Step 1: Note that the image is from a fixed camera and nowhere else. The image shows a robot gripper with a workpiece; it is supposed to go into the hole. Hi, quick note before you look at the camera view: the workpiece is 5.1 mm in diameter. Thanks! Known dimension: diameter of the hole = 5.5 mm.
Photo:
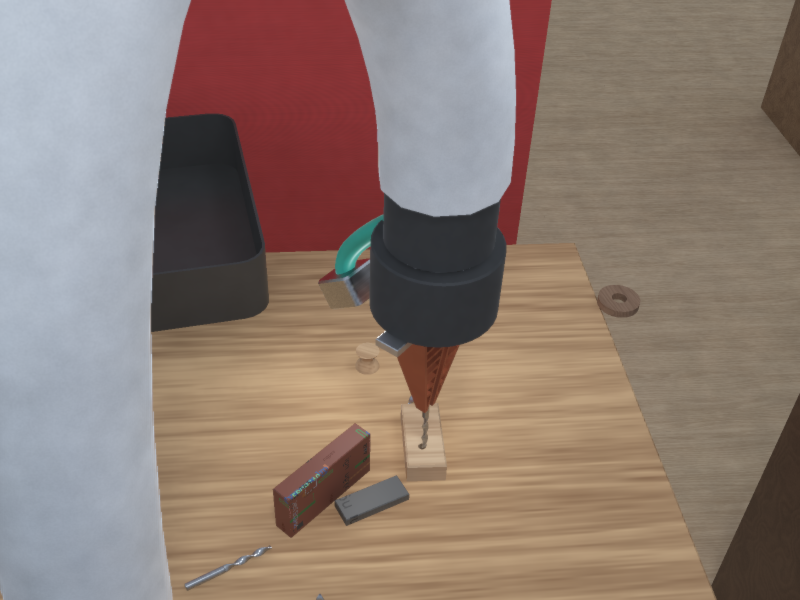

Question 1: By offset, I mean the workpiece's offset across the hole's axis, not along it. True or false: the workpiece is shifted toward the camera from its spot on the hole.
True
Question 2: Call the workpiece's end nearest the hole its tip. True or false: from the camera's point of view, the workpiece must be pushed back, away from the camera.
True
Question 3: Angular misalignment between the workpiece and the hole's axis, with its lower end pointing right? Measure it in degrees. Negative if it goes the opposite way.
1
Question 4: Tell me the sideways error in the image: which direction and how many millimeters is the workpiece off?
Right, 1.5 mm
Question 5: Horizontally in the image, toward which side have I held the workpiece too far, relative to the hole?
The right.
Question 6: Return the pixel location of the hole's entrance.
(422, 446)
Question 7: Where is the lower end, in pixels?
(424, 446)
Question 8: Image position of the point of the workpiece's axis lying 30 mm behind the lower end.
(425, 420)
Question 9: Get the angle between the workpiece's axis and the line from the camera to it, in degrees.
39°
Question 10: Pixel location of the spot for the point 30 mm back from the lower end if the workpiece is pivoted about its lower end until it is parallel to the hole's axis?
(426, 419)
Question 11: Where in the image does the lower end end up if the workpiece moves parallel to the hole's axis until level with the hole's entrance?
(423, 448)
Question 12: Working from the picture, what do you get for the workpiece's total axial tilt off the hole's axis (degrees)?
2°
